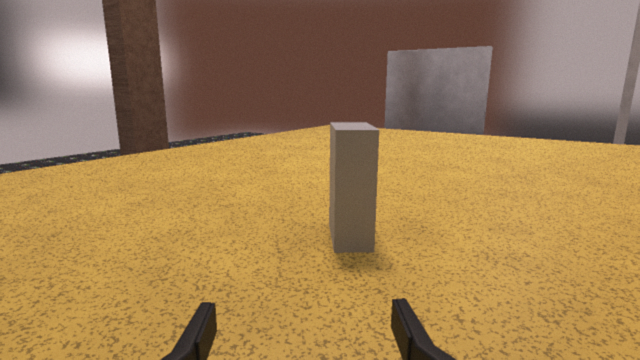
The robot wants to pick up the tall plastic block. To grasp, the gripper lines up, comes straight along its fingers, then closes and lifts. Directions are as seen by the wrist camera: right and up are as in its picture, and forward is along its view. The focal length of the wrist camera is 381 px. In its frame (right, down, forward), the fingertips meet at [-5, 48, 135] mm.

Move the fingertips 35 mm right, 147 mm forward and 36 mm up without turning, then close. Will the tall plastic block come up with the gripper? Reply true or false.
false

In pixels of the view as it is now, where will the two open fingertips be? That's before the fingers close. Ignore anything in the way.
[317, 196] and [400, 195]

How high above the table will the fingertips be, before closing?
49 mm
